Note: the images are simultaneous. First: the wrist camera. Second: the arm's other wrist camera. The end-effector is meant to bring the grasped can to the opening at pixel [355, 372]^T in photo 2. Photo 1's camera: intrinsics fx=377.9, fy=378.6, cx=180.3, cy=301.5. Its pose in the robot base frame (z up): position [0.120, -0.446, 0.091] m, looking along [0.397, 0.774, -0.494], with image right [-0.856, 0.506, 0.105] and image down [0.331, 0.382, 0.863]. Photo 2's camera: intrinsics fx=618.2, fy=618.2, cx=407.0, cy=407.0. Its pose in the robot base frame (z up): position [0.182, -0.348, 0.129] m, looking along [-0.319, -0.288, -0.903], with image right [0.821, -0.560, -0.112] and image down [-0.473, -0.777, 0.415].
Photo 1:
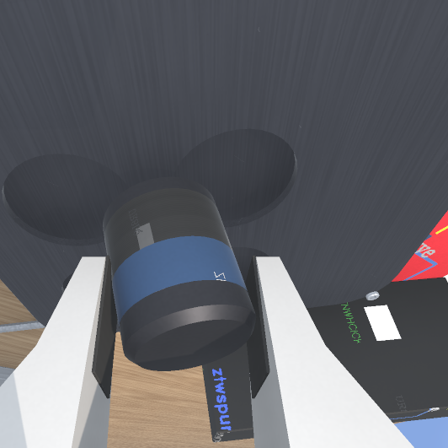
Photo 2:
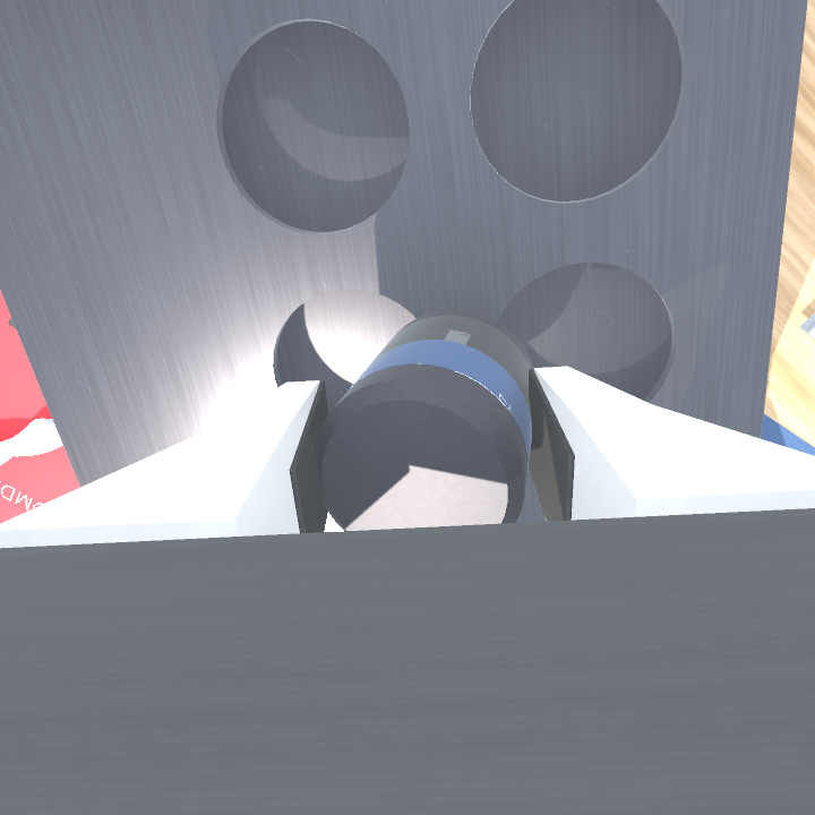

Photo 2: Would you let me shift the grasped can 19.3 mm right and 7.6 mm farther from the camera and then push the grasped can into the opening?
No. That move goes the wrong way. Swing the grasped can's rear end 7 degrees right, pivoting on its leading end. Shift the grasped can 19.3 mm left and 7.6 mm farther from the camera. Then slide it straight in.
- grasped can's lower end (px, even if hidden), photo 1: [159, 215]
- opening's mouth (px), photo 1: [233, 185]
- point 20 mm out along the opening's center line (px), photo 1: [248, 244]
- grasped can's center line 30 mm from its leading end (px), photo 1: [185, 318]
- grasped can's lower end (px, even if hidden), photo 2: [457, 384]
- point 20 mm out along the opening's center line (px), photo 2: [333, 414]
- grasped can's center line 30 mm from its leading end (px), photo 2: [423, 461]
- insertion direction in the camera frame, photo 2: [0.11, -0.42, 0.90]
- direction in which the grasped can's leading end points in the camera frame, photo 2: [0.23, -0.40, 0.89]
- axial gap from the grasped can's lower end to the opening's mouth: 8.3 mm
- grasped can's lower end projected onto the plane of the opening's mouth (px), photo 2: [458, 367]
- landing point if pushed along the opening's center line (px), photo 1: [156, 192]
